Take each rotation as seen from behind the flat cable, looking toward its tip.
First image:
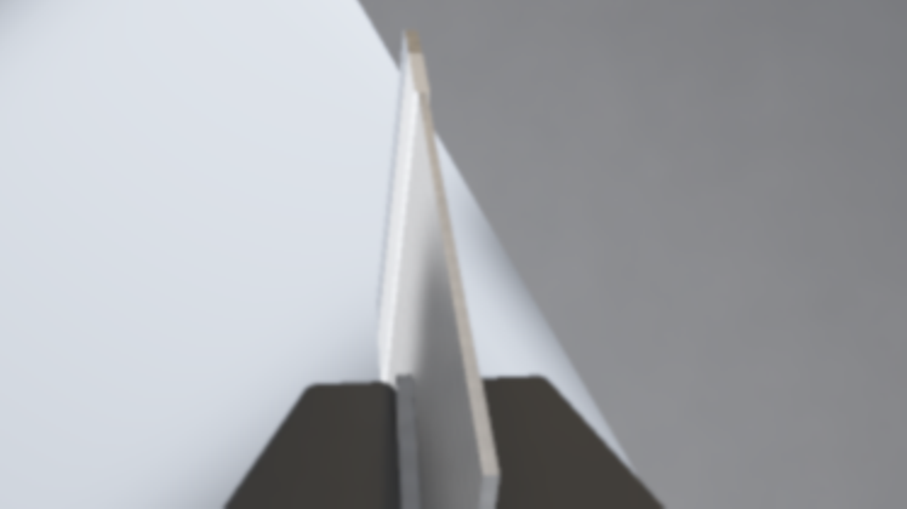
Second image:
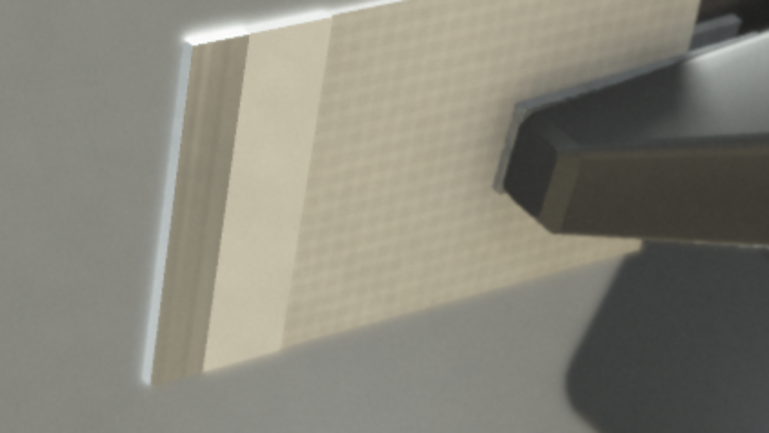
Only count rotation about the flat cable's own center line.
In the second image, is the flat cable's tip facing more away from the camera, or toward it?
Toward

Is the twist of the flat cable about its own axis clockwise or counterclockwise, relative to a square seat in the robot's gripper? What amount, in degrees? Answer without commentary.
7° clockwise
